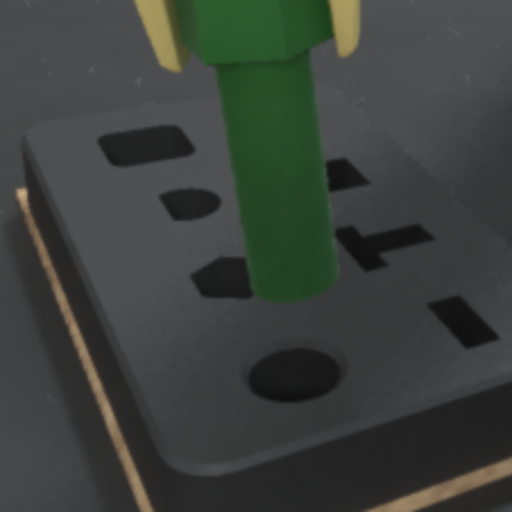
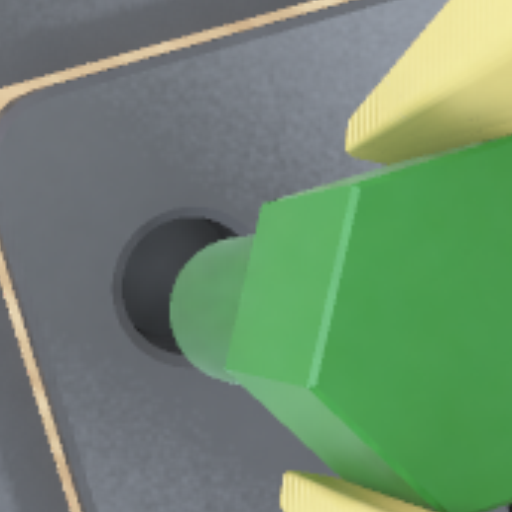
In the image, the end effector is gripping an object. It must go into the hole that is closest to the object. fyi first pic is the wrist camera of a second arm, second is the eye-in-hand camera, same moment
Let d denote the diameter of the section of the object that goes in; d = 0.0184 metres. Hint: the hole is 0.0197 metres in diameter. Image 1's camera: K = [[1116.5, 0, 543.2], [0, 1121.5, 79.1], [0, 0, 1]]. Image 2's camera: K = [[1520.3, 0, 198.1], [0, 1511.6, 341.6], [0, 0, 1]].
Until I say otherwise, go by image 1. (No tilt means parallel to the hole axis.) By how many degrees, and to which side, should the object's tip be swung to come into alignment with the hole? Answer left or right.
7 degrees, left
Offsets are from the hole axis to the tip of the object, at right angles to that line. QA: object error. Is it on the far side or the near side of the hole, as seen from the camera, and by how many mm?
Far side, 2 mm
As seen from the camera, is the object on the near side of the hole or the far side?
far
